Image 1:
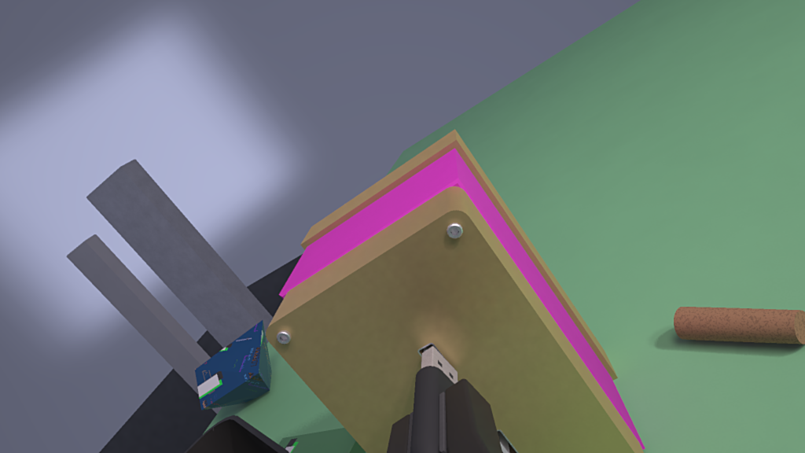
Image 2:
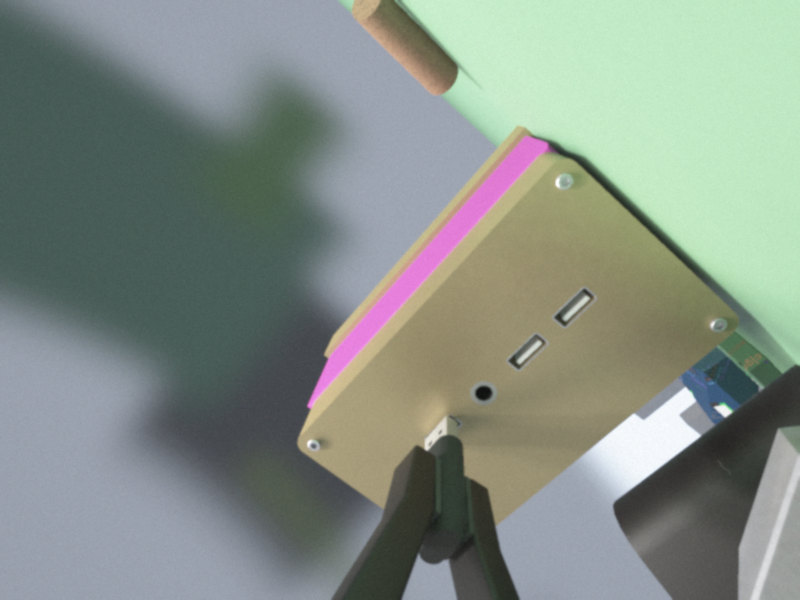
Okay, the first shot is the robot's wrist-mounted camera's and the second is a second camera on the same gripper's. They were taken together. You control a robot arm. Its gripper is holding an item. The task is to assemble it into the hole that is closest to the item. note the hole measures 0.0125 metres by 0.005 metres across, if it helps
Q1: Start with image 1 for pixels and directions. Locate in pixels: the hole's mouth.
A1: (436,361)

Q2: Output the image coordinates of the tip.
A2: (439,362)

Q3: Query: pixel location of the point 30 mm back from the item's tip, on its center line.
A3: (439,430)

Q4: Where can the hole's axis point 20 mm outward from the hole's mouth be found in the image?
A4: (436,403)

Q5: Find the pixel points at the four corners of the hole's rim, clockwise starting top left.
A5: (418,350), (431,343), (454,372), (441,379)

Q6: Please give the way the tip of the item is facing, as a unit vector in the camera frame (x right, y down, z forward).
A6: [0.07, -0.35, 0.94]

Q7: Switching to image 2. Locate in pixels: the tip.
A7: (441,431)

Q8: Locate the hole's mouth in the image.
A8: (443,431)

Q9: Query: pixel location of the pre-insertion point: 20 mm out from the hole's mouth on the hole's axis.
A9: (443,471)

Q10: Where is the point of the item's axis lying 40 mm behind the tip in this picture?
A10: (440,522)

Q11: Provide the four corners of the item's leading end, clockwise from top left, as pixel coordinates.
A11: (446,414), (457,422), (435,446), (424,439)

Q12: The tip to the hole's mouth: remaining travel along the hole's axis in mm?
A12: 1.1 mm

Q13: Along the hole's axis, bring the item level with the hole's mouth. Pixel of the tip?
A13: (441,429)

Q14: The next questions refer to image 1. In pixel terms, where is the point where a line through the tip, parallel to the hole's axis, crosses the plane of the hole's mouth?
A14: (439,360)

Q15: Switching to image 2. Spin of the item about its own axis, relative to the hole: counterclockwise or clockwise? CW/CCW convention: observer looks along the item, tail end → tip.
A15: Counterclockwise

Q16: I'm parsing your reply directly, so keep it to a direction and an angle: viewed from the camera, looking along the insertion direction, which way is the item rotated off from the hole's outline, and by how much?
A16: counterclockwise 5°

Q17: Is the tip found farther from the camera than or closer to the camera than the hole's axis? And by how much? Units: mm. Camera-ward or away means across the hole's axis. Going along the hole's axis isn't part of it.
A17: Closer, 0.9 mm

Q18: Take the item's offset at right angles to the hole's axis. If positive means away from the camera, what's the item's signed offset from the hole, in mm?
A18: -0.9 mm

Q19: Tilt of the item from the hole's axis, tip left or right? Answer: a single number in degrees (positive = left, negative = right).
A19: 0

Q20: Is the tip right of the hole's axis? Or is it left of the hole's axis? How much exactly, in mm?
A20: Left, 0.7 mm

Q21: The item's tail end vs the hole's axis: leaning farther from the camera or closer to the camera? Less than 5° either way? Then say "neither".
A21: neither

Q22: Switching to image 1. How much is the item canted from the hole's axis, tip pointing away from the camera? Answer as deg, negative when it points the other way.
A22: 0

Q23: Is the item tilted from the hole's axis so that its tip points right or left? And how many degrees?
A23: 0°
